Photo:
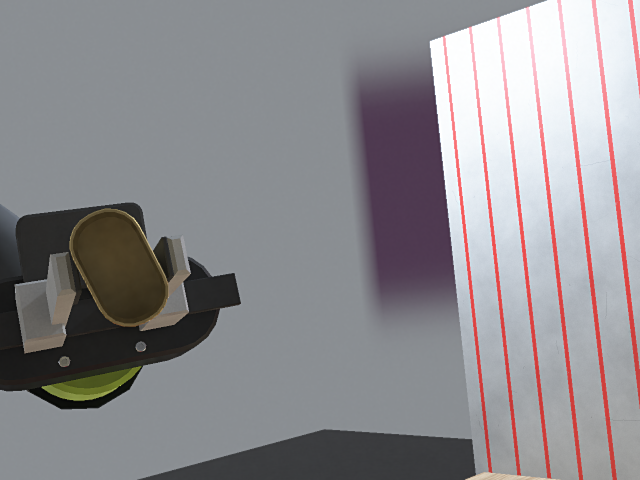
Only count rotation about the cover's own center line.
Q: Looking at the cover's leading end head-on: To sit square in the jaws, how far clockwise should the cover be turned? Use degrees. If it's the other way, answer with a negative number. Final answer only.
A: 18
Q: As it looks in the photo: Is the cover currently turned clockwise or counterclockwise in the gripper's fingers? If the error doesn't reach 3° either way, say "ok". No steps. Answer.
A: Counterclockwise
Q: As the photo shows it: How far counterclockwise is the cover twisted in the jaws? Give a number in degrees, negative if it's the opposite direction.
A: 18
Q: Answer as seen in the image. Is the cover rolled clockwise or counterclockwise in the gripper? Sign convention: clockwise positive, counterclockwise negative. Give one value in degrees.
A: -18
